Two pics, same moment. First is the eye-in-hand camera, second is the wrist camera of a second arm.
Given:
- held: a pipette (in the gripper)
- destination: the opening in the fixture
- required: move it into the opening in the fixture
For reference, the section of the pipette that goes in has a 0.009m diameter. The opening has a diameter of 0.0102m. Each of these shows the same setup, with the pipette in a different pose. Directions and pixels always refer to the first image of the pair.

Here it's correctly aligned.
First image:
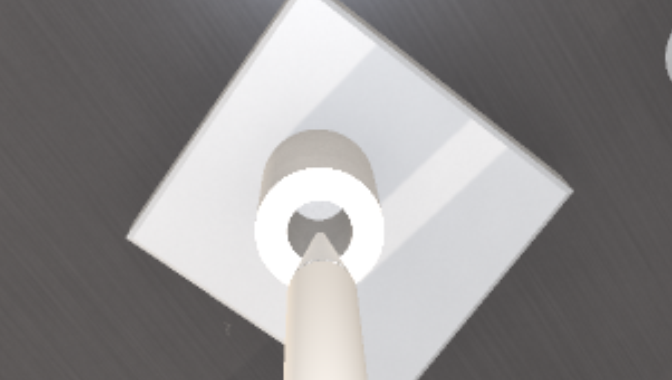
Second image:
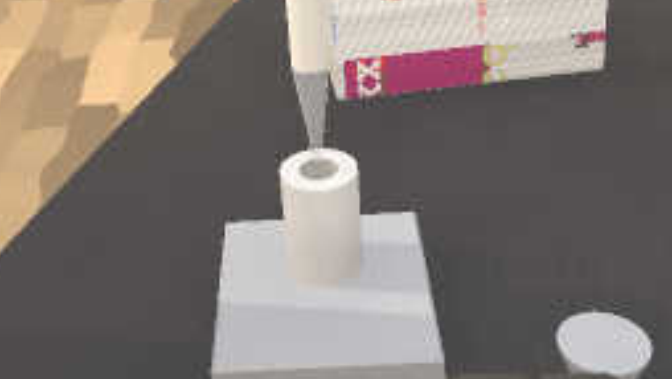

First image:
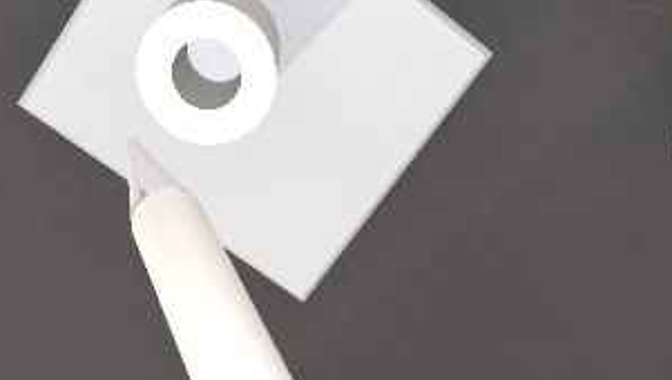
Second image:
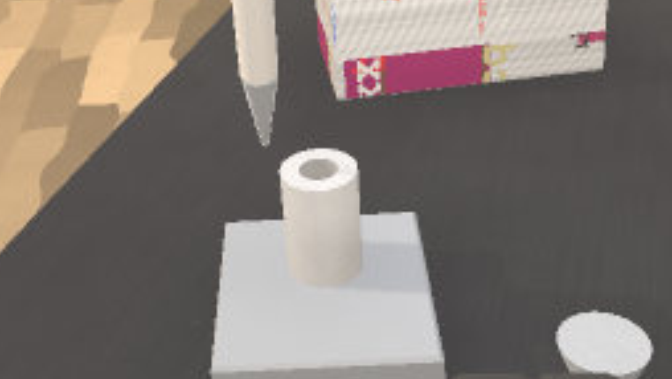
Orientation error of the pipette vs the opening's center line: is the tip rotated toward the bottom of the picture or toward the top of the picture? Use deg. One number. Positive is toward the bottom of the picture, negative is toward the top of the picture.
-10
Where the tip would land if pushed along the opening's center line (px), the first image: (138, 134)

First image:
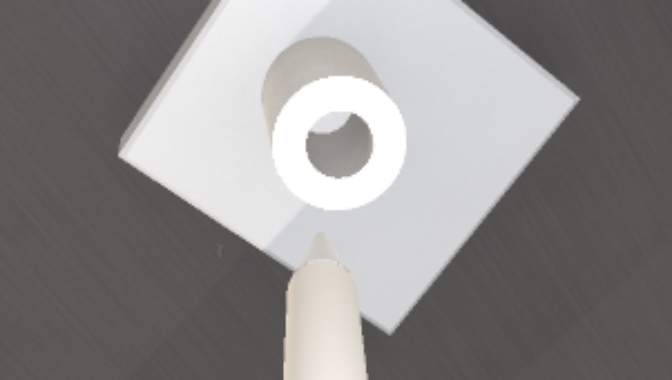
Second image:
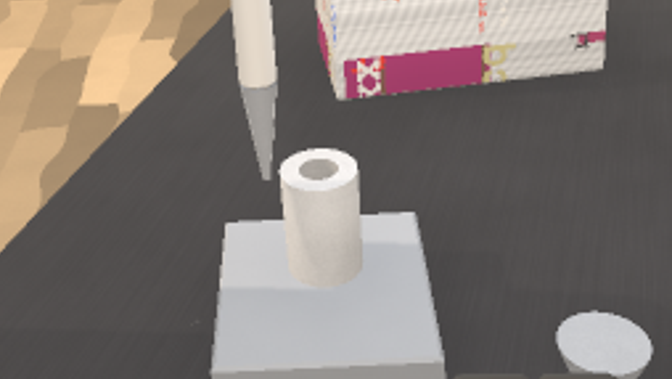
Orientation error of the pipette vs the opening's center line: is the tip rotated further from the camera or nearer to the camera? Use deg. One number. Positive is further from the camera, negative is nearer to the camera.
5
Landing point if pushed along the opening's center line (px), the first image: (319, 234)

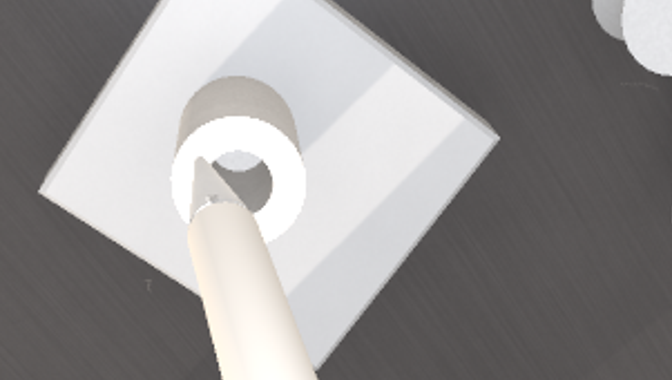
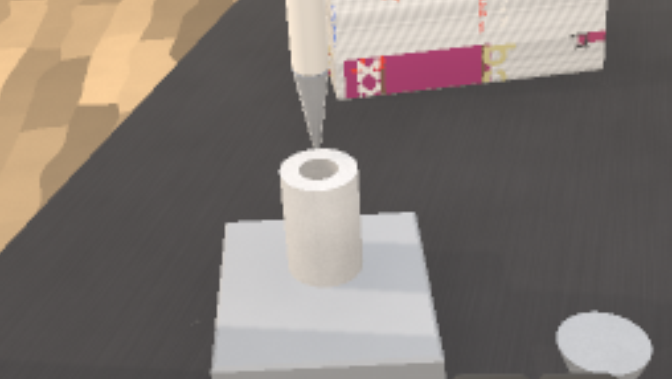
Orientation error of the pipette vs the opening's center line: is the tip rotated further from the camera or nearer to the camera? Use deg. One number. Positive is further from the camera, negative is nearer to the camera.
-5
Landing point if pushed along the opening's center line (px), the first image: (200, 158)

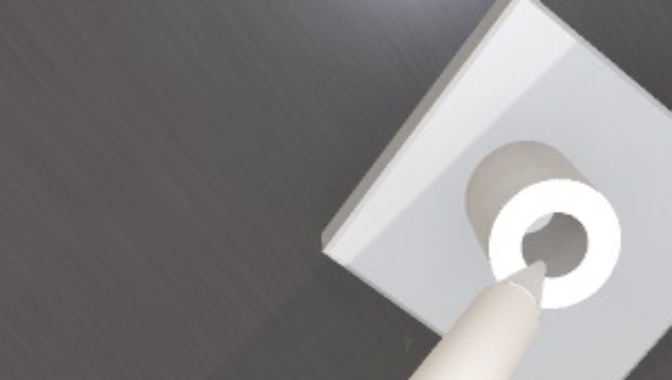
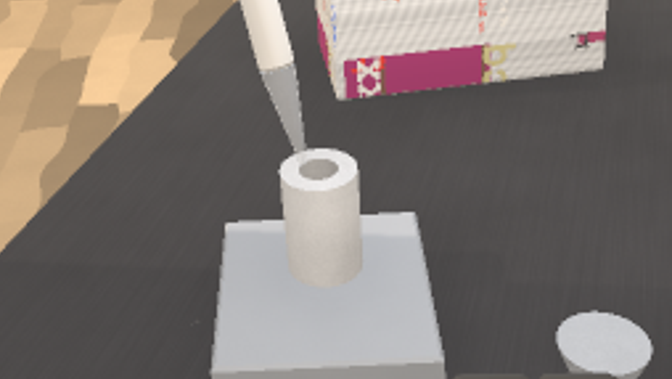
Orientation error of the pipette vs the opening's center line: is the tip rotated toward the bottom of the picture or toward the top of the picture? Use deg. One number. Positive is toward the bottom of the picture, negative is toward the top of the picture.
1
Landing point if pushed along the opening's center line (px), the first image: (538, 263)
